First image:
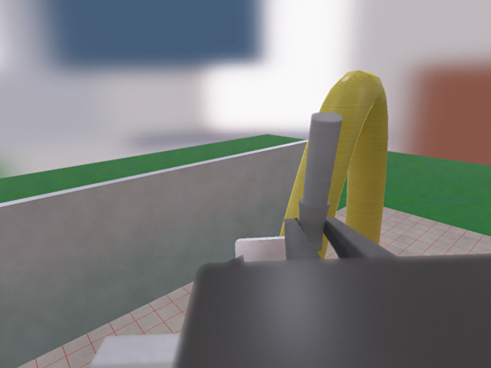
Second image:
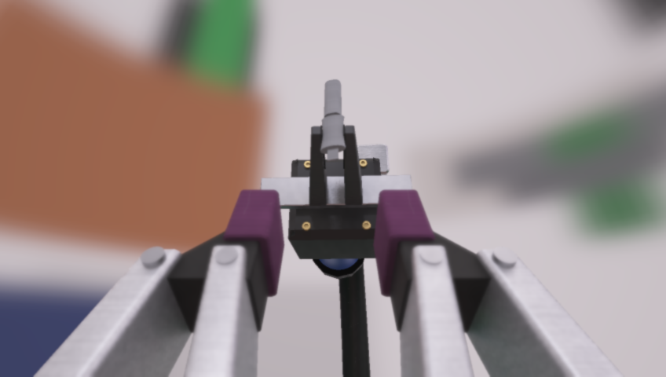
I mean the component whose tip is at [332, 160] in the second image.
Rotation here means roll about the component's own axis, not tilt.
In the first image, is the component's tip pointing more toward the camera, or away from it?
away

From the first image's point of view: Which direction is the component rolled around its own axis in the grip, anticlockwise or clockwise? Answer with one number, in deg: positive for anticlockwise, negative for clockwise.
-10

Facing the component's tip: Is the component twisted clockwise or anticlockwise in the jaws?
anticlockwise
